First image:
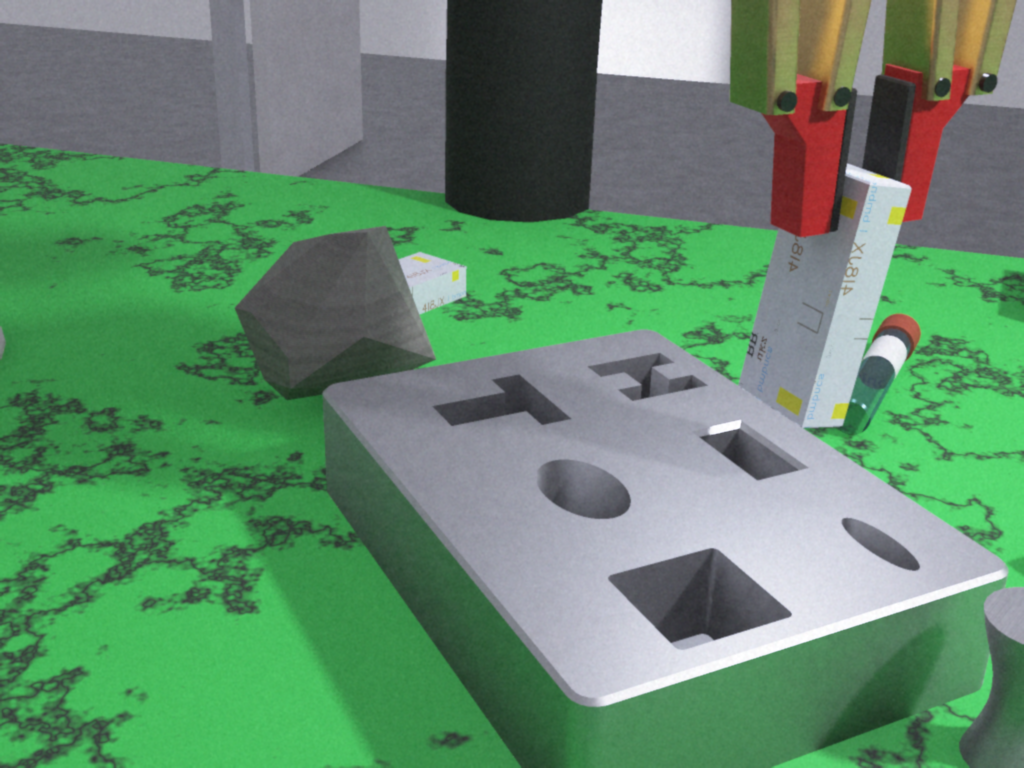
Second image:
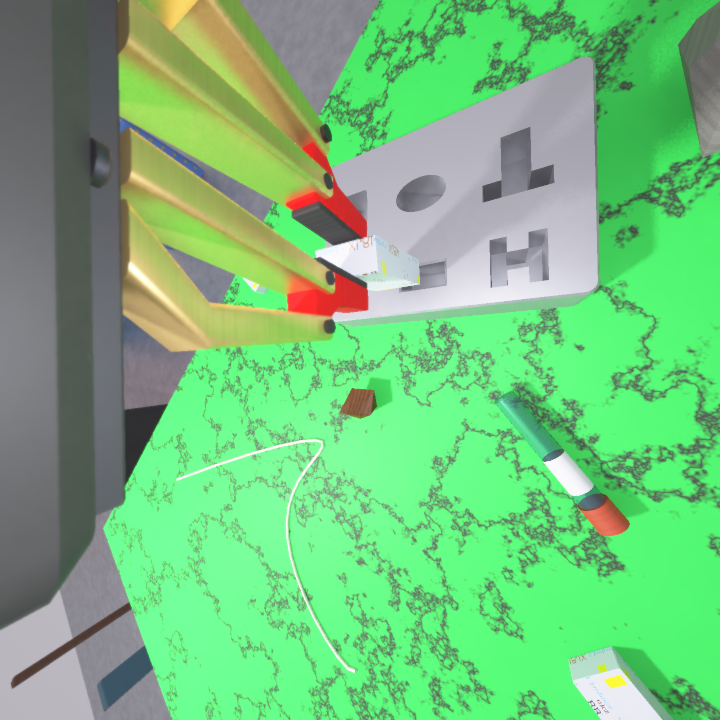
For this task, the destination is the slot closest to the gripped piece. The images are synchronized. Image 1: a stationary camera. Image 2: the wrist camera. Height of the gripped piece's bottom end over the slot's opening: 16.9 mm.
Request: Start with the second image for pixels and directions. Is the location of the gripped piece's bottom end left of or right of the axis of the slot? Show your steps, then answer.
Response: Tip at x=397, y=276, slot at x=421, y=275
Gap along the axis ≈ 16.9 mm
Pushed straight in, it lands at x=406, y=283
Its miss has a component of 15.7 px left
Scale that way ≈ 1.55 px/mm
Offset = 15.7 / 1.55 = 10.1 mm
Final answer: left
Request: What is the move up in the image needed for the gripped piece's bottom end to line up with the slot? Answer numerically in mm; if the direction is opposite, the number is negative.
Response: +3.3
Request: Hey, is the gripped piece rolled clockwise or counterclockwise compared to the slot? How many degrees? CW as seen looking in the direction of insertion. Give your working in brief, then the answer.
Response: Across its tip, its midline runs from x=396, y=265 to x=397, y=286
Matched to the slot, that would run from x=396, y=265 to x=397, y=286
So it's rolled about 0°
Final answer: 0°
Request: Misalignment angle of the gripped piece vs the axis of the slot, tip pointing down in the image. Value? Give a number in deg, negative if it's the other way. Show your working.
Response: Tip at x=397, y=276
50 mm back along its center line: x=359, y=265
If it were straight, that would be at x=357, y=244
The difference has a component of 20.0 px down in the image
At about 2.32 px/mm, that's 20.0 / 2.32 = 8.6 mm
Its back end leans asin(8.6 / 50) = 10° that way, so its tip points up in the image
Final answer: -10
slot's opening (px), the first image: x=748, y=449
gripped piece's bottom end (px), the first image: x=788, y=406
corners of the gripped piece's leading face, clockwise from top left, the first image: x=740, y=387, x=776, y=387, x=838, y=426, x=802, y=427
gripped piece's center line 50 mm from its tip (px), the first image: x=839, y=221
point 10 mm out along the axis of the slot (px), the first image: x=752, y=416
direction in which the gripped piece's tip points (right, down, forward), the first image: [-0.18, 0.92, 0.34]
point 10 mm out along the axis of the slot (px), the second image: x=417, y=271
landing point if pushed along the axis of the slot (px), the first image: x=781, y=463
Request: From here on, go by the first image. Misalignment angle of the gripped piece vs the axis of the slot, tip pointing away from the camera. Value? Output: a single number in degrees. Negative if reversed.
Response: -7
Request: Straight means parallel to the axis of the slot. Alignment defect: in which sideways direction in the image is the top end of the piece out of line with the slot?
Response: Right
